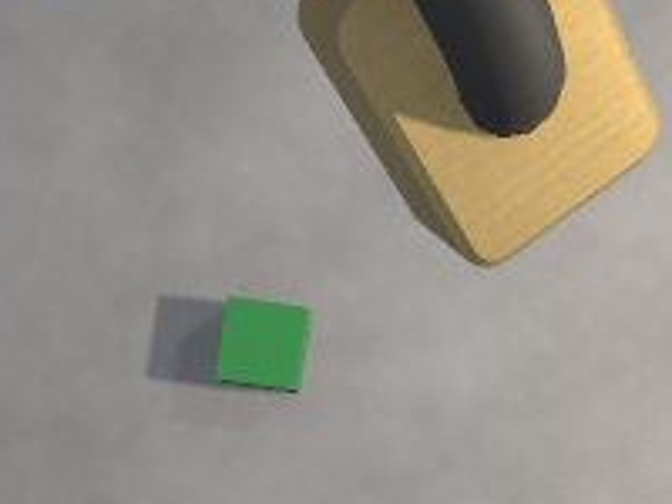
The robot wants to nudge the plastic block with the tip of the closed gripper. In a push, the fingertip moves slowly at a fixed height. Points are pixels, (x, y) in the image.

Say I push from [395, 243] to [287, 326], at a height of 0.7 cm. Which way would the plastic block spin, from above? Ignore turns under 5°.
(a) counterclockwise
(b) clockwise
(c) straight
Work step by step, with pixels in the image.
In the image, it goes mostly left.
The center of mass is at [264, 345].
The push's line passes through the center of mass.
Pushing left, through the center of mass, slides it with almost no turn.
Answer: c
